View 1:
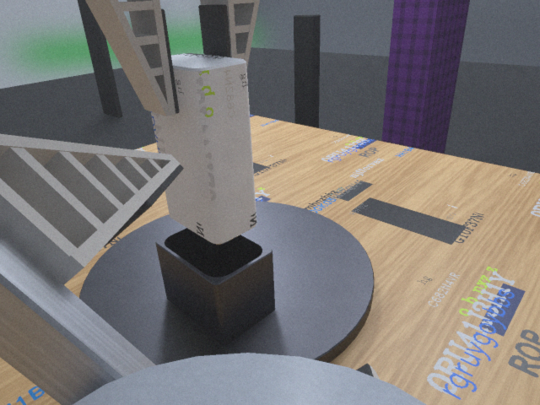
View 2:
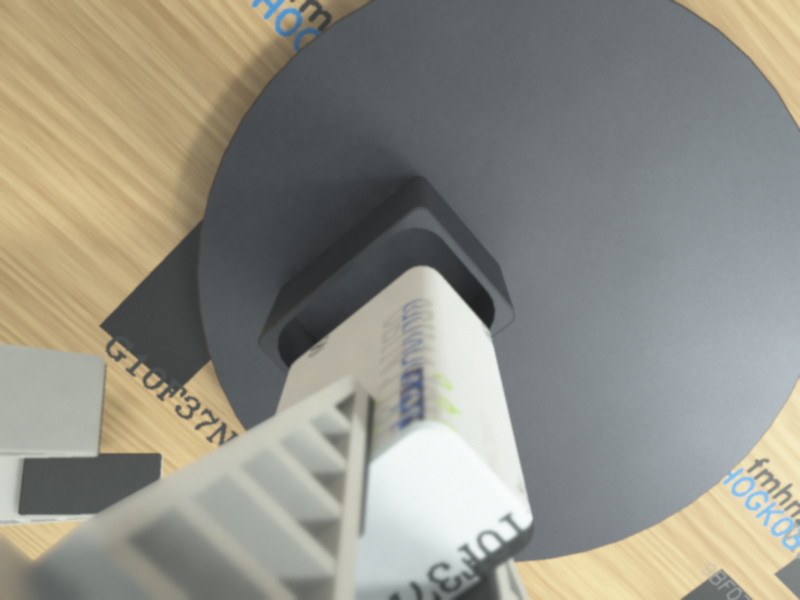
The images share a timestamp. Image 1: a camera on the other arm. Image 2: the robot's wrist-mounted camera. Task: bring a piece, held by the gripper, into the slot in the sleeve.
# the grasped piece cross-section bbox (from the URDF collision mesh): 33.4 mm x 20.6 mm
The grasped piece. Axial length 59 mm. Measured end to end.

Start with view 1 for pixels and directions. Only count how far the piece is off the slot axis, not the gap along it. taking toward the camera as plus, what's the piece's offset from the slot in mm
-0.8 mm
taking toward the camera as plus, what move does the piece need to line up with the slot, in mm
+0.8 mm
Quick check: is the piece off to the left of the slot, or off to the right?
It's off to the right.
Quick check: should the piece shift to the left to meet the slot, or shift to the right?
It should shift to the left.
